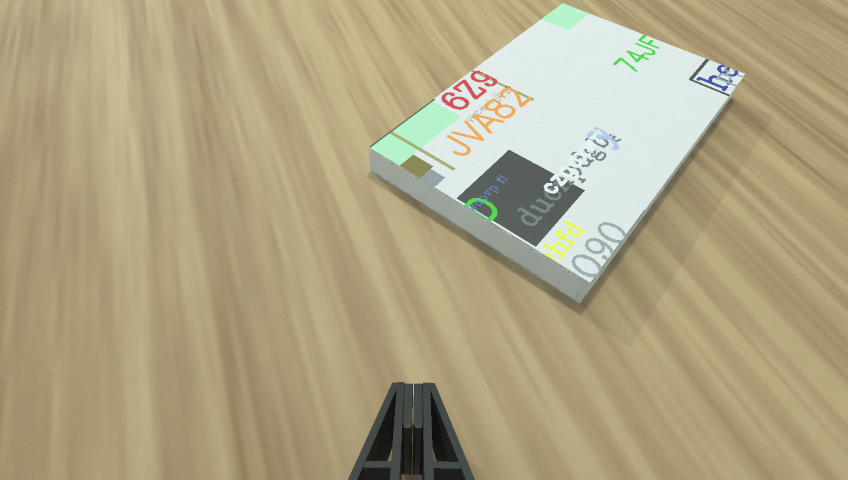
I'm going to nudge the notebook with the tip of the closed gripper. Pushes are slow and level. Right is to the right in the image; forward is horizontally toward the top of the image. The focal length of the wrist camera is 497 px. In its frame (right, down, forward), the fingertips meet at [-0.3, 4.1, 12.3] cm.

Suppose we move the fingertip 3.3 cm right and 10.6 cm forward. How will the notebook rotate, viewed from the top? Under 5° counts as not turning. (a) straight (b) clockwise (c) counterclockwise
b

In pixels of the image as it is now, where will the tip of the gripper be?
[504, 128]

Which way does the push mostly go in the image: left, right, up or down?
up

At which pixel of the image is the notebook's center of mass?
[569, 119]

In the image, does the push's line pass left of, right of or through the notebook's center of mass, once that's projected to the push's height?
Left of it

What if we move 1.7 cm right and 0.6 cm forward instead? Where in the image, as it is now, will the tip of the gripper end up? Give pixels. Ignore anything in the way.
[479, 383]

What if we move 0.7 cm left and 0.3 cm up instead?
[385, 400]
